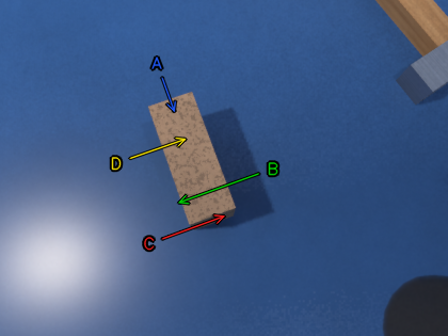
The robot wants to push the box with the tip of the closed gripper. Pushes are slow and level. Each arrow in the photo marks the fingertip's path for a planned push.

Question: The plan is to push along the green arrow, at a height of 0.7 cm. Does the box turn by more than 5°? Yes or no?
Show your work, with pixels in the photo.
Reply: The push goes from (258, 173) to (179, 202).
In the photo, it goes mostly left.
The center of mass is at (193, 164). Projected to the push's height, it's at (194, 169).
The push's line passes below the center of mass.
Pushing left, below the center of mass, turns it clockwise.
Answer: Yes
